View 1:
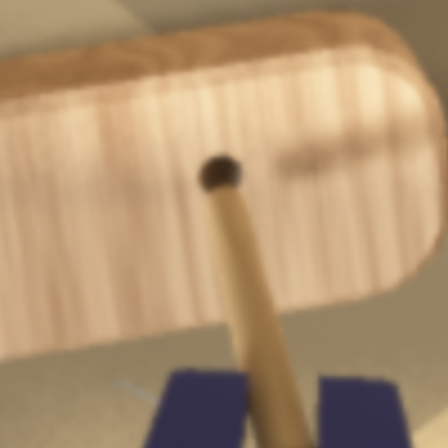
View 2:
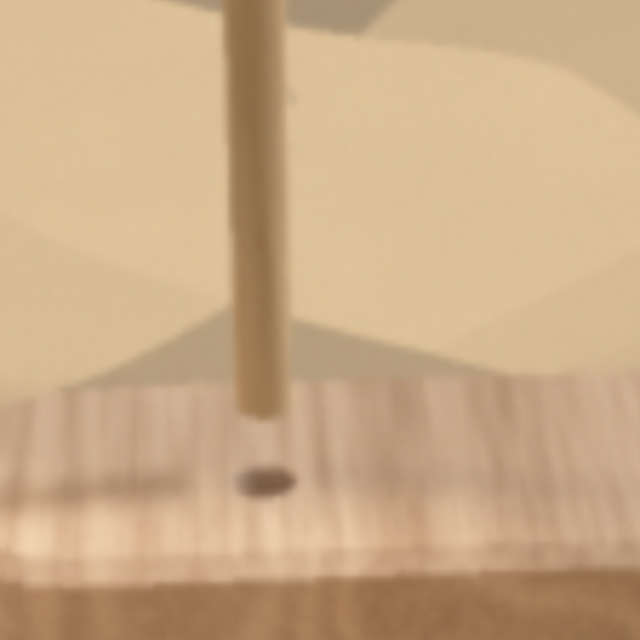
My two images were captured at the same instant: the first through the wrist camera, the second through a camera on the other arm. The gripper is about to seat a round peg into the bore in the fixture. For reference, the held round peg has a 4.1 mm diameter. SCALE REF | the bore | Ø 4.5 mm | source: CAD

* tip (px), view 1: (225, 206)
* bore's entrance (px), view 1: (221, 176)
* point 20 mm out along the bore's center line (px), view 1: (242, 264)
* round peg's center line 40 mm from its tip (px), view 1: (272, 398)
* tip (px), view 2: (264, 405)
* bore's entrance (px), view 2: (263, 481)
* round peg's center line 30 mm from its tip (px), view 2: (253, 9)
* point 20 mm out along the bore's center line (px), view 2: (256, 224)
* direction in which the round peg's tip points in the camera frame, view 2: [-0.01, 0.79, 0.61]
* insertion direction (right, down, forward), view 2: [-0.01, 0.82, 0.57]
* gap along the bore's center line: 5.8 mm
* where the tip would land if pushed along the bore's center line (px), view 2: (266, 477)
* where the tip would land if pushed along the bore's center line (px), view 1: (220, 182)

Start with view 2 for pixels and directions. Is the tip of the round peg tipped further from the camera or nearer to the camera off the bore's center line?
further
